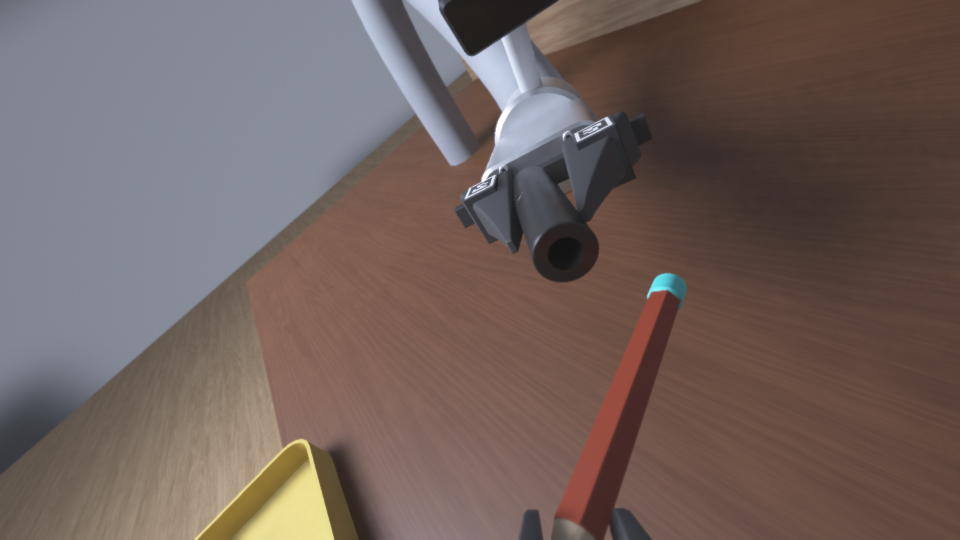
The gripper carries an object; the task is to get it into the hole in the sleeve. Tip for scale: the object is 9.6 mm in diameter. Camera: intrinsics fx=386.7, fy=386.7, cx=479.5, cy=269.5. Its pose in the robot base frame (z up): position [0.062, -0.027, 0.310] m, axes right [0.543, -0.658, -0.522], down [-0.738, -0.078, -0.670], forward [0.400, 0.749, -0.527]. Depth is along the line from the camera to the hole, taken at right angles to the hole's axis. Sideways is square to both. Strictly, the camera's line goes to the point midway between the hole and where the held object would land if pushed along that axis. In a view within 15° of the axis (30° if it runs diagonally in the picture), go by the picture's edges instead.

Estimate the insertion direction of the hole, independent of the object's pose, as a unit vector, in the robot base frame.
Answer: [0.68, 0.71, -0.16]
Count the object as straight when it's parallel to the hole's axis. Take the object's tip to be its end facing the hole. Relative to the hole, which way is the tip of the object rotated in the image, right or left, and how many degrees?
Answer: Right, 31 degrees
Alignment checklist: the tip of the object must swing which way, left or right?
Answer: left
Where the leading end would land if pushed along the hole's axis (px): (666, 281)
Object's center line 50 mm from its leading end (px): (626, 402)
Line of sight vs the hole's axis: 28°
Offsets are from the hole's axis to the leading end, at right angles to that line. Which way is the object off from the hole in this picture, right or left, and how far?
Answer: Right, 19.6 mm
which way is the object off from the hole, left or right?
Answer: right
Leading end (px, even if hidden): (670, 285)
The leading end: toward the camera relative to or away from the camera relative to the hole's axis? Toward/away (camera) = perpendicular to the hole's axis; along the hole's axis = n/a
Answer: Away
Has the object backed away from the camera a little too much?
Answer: Yes
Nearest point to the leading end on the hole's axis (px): (567, 257)
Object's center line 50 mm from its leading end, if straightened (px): (783, 408)
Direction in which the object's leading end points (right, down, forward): [0.53, -0.51, 0.68]
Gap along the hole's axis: 2.3 mm
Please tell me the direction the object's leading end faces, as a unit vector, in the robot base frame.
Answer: [0.93, 0.20, -0.30]
